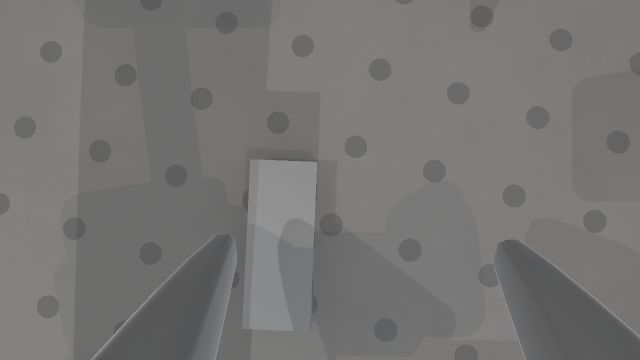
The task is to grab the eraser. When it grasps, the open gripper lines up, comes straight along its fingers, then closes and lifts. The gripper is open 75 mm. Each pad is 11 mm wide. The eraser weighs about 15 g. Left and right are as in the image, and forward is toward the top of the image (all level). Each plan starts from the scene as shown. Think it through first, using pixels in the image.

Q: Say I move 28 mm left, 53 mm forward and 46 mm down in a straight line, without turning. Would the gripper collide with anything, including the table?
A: Path of the gripper's tip: [365, 250] to [284, 103]
Height above the table: 41 mm to -4 mm
After 65 mm, a finger hits the table at [189, 127].
Answer: Yes.

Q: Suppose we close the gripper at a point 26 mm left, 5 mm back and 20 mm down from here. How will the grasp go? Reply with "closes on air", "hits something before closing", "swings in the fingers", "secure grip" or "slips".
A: Open fingertips: [171, 257] and [396, 261]
Their height above the table: 21 mm
Way in: clear.
Between the pads: nothing. They close 6 mm short of it.
Answer: closes on air

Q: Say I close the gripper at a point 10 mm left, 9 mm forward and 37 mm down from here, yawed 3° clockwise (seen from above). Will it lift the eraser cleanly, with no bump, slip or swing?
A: Open fingertips: [231, 208] and [432, 223]
Their height above the table: 4 mm
Way in: clear.
The fingers overlap it by 15 mm from their tips.
Width at the pads: 24 mm
Once gripped, the pads press on it head-on.
Weight: about 15 g
Center of mass: [281, 243]
The pads can hold that.
Answer: Yes.

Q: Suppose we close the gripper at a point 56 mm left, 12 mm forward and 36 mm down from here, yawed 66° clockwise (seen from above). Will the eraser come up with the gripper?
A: Open fingertips: [169, 114] and [245, 300]
Their height above the table: 5 mm
Way in: a finger hits the eraser at [244, 317].
Answer: No

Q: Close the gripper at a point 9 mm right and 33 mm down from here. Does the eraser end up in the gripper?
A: Open fingertips: [280, 237] and [489, 242]
Their height above the table: 9 mm
Way in: a finger hits the eraser at [270, 260].
Answer: No
